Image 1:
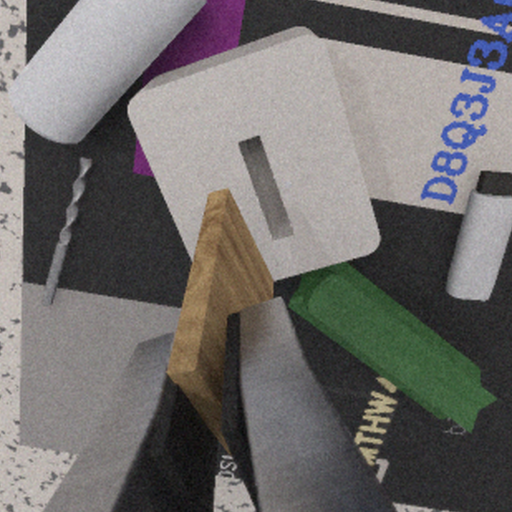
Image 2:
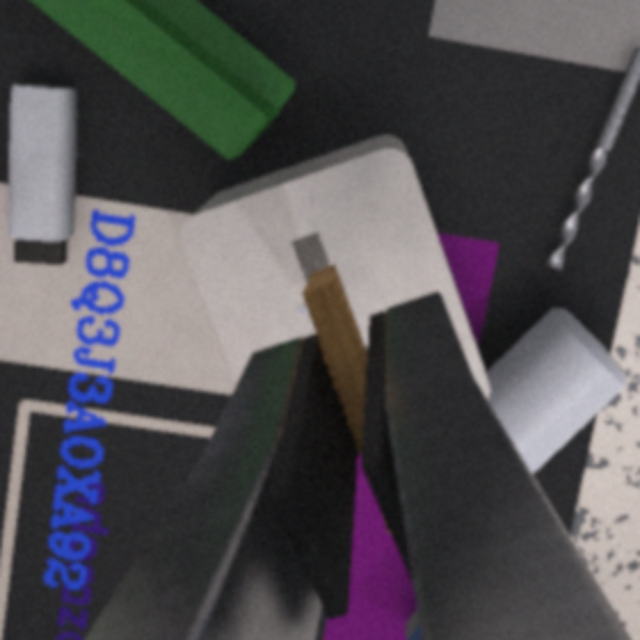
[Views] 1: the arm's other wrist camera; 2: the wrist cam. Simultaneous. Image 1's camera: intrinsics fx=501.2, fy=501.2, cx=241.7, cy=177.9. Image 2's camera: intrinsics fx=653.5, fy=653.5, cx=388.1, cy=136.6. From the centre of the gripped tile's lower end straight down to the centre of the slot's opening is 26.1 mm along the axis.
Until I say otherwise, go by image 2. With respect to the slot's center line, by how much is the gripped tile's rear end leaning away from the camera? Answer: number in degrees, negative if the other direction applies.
-15

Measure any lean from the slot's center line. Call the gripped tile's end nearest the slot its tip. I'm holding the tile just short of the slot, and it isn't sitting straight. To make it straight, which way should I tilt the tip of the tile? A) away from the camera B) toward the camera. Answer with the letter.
B

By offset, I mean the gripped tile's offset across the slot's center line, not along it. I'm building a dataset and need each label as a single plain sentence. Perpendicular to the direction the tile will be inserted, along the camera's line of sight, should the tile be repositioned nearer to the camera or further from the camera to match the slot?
It should be repositioned further from the camera.

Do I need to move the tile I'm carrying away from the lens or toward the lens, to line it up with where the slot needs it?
I need to move it away from the lens.
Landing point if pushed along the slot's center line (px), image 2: [354, 294]
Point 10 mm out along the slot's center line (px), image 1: [267, 205]
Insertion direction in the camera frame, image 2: [-0.03, -0.11, 0.99]
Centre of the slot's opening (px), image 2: [328, 300]
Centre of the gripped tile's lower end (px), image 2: [351, 343]
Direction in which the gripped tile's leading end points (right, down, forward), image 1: [0.09, -0.59, 0.80]

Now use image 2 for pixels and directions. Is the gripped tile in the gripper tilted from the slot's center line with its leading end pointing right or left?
Left
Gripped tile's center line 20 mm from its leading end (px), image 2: [355, 365]

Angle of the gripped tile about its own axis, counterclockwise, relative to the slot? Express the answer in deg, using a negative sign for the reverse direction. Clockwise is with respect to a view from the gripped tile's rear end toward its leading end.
1
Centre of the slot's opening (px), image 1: [266, 190]
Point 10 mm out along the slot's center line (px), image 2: [325, 317]
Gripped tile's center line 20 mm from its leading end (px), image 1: [234, 307]
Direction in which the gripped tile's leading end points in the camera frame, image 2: [-0.09, 0.14, 0.99]
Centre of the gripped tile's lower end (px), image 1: [243, 238]
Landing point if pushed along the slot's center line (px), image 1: [245, 194]
